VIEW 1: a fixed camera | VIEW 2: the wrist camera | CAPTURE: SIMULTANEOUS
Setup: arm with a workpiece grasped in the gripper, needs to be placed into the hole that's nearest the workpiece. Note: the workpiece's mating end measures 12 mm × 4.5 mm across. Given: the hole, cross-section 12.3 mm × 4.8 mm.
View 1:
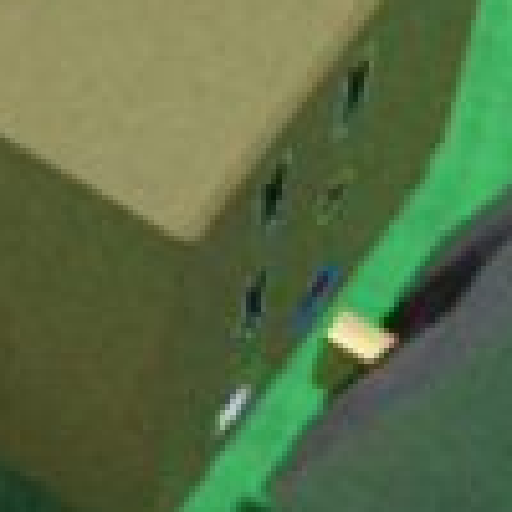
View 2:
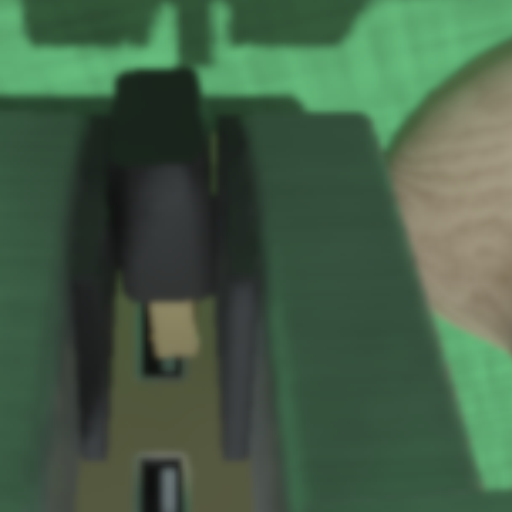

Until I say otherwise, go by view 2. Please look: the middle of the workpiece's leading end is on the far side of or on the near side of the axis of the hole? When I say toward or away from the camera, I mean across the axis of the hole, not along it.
Near side

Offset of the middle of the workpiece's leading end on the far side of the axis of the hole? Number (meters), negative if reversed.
-0.003

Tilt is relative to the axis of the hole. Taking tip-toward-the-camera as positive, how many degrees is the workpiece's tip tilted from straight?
4 degrees

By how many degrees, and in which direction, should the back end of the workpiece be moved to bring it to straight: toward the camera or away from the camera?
4°, toward the camera

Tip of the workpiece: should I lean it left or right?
Left.

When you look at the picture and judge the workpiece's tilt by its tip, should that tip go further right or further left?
The tip should go further left.

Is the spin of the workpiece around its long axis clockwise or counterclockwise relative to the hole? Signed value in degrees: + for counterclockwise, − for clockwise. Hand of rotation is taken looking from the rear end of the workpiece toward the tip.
0
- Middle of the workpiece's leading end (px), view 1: [324, 345]
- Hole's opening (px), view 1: [253, 303]
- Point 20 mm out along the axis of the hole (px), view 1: [398, 389]
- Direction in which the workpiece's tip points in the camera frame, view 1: [-0.86, -0.48, 0.16]
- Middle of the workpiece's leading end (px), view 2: [176, 312]
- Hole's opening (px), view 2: [161, 332]
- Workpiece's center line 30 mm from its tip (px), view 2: [157, 129]
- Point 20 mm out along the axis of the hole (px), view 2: [161, 241]
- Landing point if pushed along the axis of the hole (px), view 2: [176, 356]
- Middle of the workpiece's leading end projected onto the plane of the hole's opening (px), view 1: [247, 300]
